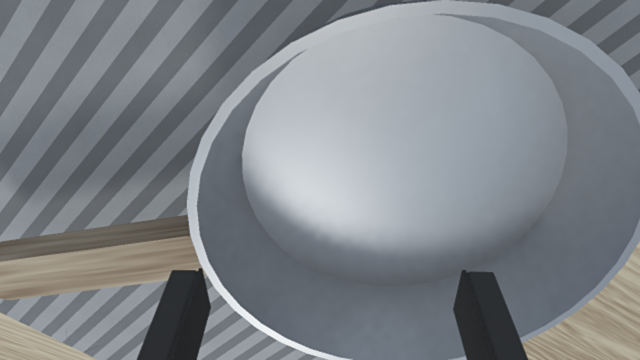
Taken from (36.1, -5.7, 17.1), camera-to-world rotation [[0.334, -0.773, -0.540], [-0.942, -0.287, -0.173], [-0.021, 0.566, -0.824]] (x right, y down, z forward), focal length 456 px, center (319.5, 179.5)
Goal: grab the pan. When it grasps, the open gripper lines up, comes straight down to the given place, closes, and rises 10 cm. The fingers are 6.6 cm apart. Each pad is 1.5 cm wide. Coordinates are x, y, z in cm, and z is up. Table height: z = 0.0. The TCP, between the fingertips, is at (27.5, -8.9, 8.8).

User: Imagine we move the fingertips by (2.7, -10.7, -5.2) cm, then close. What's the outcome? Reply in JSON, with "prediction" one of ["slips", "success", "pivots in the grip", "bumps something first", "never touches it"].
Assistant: {"prediction": "pivots in the grip"}
